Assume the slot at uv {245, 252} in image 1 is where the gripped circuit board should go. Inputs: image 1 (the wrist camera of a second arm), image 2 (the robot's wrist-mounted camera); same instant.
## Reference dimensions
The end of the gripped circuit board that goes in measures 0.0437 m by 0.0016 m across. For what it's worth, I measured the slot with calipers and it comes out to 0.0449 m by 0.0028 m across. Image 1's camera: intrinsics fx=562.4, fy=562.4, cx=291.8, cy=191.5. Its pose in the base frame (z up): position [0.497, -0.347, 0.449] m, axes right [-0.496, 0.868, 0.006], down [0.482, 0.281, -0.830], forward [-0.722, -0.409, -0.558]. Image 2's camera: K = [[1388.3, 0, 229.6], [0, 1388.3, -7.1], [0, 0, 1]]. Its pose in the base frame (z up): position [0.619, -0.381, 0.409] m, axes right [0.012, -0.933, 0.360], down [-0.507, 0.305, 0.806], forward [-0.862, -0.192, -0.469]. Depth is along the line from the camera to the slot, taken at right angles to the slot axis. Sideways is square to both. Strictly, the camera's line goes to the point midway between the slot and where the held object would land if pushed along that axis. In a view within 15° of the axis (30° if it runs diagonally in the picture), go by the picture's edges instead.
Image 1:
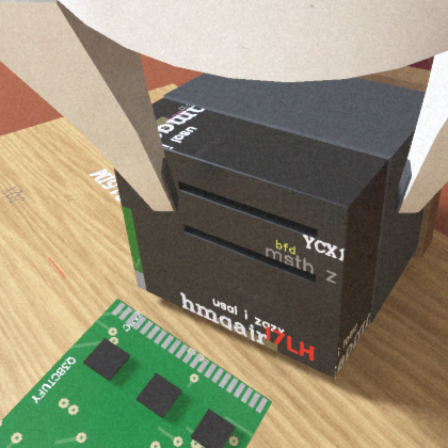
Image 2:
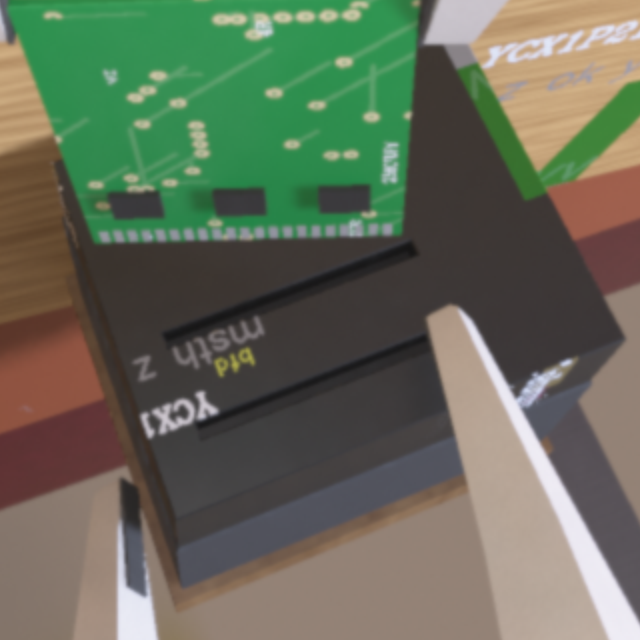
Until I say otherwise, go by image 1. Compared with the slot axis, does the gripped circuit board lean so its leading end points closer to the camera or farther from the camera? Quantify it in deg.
2° closer

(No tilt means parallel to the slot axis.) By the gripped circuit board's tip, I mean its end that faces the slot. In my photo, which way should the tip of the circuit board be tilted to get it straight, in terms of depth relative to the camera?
Away from the camera

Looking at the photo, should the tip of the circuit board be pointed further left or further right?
It should be pointed further right.

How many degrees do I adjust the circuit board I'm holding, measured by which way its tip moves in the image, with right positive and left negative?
5°

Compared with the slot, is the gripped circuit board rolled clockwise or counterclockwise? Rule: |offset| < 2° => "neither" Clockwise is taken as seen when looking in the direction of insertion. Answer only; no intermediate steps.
clockwise

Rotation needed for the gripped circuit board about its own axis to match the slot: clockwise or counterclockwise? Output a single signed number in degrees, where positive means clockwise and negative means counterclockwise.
-21
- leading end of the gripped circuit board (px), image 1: [193, 350]
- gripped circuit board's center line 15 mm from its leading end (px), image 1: [153, 402]
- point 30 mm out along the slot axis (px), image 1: [178, 320]
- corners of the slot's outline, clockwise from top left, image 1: [183, 224], [315, 275], [315, 283], [184, 231]
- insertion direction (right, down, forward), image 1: [0.50, -0.48, 0.72]
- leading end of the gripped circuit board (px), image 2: [247, 234]
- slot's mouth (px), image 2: [292, 292]
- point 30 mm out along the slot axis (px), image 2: [302, 227]
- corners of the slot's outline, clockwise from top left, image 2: [162, 332], [411, 239], [418, 254], [168, 348]
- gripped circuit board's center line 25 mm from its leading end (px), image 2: [235, 154]
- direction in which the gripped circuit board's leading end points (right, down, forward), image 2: [0.07, 0.55, 0.83]
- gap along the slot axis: 35.6 mm
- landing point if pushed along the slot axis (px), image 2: [242, 311]
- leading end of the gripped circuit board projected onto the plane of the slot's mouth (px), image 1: [272, 263]

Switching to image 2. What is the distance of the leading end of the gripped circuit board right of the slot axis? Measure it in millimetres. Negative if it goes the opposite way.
-7.9

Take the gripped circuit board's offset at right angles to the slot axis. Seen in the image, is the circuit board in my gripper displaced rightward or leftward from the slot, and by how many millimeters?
Leftward, 7.9 mm
